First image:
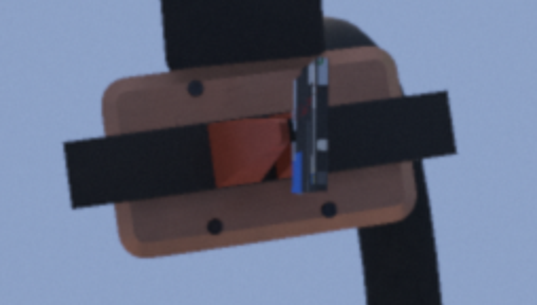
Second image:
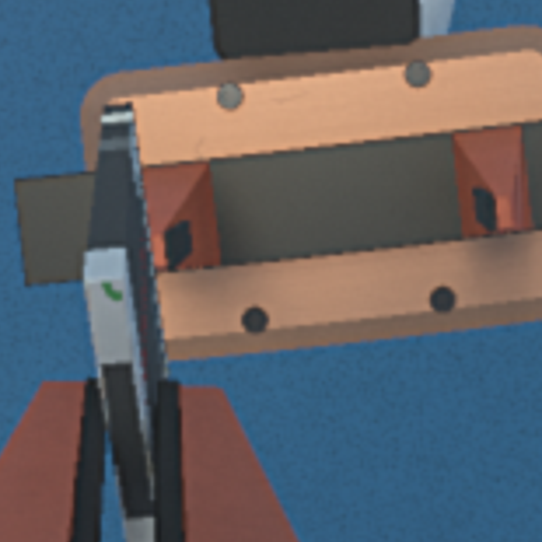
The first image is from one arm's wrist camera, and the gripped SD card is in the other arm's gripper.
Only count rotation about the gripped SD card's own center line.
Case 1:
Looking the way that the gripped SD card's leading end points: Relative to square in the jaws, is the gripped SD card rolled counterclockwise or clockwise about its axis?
counterclockwise
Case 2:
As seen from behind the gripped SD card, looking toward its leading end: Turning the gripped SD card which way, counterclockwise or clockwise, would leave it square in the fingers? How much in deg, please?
clockwise, 9 degrees
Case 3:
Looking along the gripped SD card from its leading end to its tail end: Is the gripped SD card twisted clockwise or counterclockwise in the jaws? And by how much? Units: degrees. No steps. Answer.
clockwise, 9 degrees
